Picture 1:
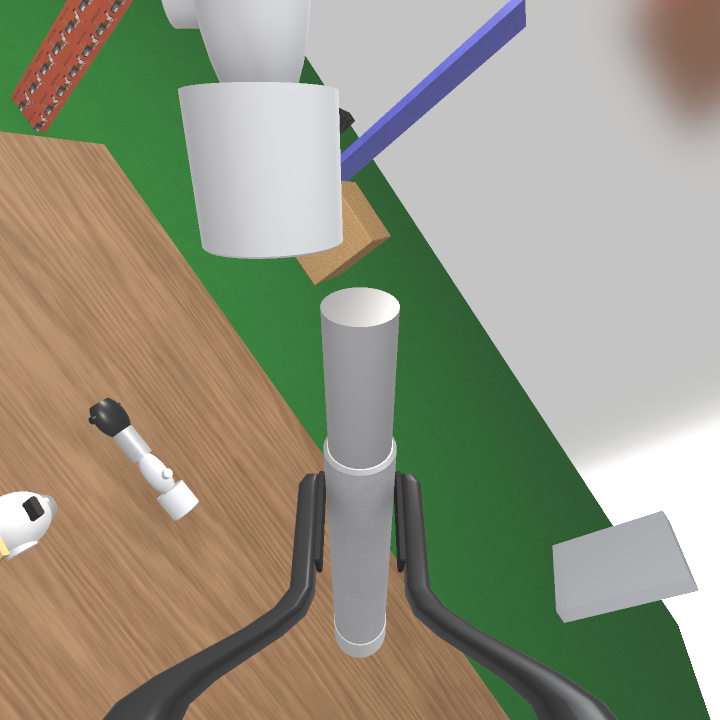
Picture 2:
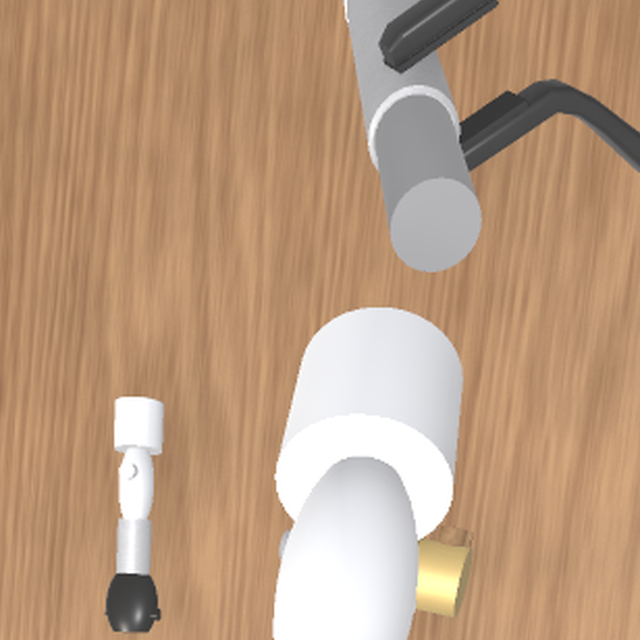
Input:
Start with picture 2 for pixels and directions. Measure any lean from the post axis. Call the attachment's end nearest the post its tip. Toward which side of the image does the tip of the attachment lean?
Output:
Right
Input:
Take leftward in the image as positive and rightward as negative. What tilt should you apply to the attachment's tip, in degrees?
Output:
11°
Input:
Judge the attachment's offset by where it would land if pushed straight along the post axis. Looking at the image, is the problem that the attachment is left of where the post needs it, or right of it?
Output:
It's left of it.
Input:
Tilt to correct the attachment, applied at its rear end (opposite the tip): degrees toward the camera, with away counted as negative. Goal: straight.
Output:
3°
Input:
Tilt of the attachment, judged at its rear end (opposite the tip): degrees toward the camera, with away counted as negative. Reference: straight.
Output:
-3°
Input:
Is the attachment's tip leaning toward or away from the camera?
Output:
It's leaning toward the camera.
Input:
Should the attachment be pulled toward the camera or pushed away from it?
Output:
pulled
